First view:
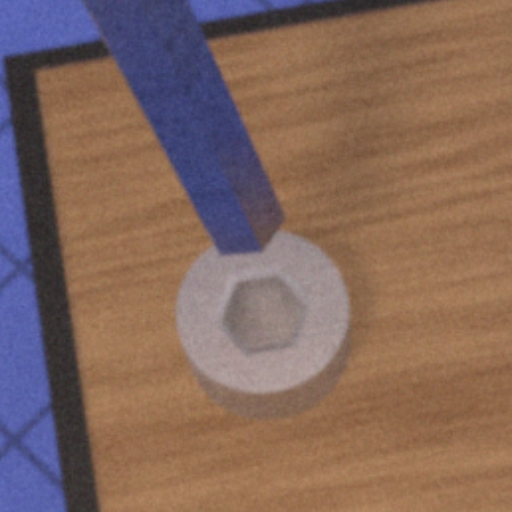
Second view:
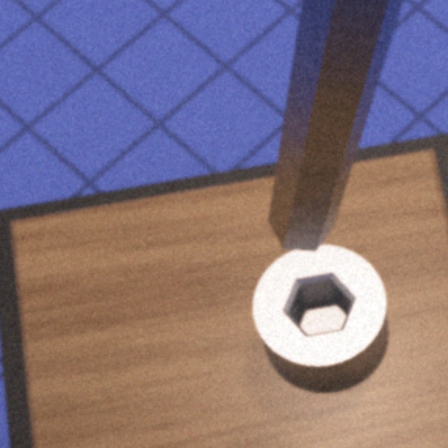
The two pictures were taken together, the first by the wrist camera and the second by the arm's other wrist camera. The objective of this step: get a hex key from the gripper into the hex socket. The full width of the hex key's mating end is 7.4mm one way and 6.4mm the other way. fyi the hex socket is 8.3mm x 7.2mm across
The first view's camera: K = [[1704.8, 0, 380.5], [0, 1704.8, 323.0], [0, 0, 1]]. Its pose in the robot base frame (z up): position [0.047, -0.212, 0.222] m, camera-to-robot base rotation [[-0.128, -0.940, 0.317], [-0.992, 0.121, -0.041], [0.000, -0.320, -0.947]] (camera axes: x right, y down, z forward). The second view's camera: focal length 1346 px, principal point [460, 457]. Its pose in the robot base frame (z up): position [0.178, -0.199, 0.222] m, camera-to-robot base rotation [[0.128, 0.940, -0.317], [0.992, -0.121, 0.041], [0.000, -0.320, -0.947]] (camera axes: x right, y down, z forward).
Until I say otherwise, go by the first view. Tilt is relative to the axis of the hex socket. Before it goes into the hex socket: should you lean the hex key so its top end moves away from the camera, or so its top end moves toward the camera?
toward
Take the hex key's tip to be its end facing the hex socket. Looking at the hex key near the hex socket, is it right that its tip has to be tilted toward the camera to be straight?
No
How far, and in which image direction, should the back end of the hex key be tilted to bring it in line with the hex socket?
9° to the right
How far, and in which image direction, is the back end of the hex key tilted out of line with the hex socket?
9° to the left
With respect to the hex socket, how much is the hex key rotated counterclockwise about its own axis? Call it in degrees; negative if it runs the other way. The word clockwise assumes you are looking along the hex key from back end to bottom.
-11
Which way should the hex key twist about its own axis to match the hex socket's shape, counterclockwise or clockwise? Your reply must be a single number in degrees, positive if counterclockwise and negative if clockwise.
11
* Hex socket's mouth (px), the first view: [262, 309]
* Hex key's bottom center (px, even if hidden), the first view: [245, 224]
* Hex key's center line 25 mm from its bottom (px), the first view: [157, 45]
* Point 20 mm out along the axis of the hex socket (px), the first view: [247, 234]
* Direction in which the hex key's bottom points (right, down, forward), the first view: [0.19, 0.47, 0.86]
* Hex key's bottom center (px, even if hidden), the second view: [300, 224]
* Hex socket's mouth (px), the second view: [319, 304]
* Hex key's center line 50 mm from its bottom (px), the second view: [348, 20]
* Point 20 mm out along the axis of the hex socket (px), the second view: [302, 229]
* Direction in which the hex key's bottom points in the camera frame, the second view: [-0.19, 0.15, 0.97]
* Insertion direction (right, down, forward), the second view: [0.00, 0.32, 0.95]
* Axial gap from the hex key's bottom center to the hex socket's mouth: 21.7 mm
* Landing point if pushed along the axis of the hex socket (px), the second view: [319, 306]
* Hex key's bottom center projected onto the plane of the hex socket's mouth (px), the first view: [261, 307]
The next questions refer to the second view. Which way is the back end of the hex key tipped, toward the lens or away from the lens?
Toward the lens
